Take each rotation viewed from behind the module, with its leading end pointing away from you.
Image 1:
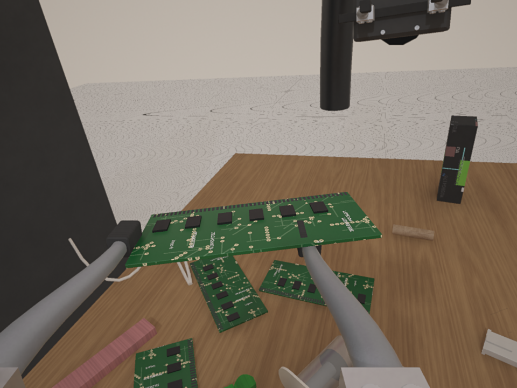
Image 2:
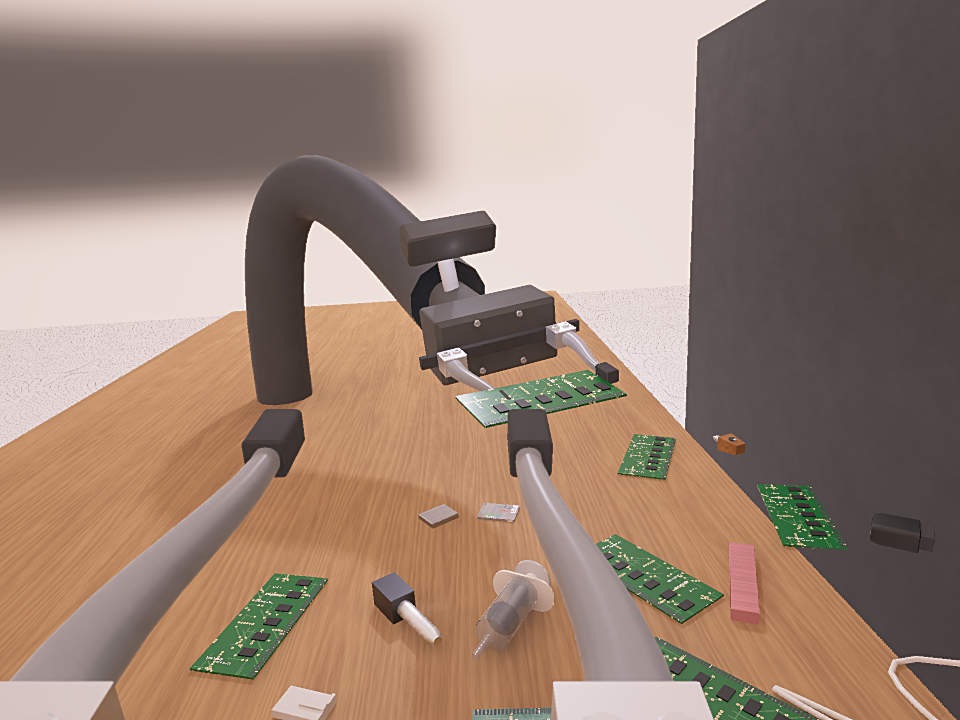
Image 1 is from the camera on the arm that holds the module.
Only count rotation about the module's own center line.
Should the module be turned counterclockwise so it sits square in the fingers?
no
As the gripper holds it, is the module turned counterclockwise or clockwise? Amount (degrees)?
6° counterclockwise
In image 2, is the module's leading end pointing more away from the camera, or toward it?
toward
